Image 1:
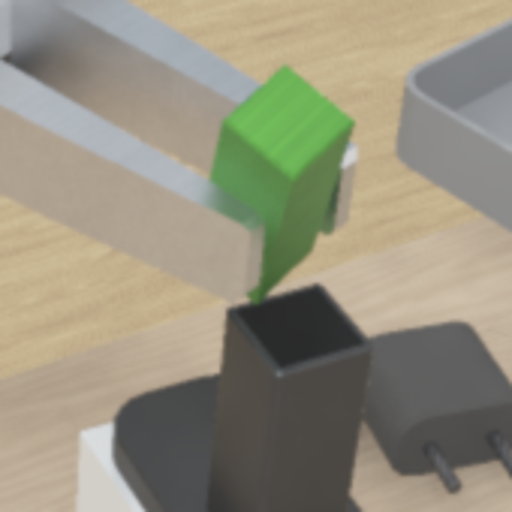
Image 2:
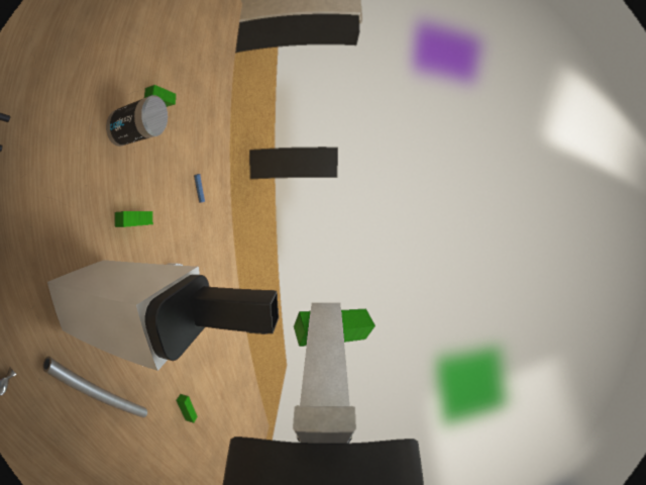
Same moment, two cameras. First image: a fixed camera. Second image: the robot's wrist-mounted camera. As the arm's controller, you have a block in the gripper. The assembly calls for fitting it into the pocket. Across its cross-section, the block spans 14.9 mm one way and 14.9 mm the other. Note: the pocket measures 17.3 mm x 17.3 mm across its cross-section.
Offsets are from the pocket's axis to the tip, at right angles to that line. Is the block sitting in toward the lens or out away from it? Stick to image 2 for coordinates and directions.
in
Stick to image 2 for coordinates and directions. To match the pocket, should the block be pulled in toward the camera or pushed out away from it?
Pushed out
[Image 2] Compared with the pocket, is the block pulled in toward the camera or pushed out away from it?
Pulled in
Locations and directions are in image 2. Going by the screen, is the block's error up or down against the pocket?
The error is down on the screen.
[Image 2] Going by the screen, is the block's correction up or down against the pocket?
The correction is up on the screen.
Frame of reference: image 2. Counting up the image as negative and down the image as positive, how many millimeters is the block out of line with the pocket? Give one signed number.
+9.7 mm
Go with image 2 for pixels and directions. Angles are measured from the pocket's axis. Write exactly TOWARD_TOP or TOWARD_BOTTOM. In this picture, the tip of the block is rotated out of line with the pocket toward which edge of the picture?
TOWARD_BOTTOM
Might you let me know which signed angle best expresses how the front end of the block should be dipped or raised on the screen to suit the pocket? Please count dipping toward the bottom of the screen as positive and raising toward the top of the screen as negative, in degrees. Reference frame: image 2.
-3°
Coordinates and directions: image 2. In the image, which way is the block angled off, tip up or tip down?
Tip down
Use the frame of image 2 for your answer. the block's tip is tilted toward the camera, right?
yes
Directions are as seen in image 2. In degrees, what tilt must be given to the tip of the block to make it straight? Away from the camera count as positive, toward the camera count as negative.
+25°
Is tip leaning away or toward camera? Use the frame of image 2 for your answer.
toward
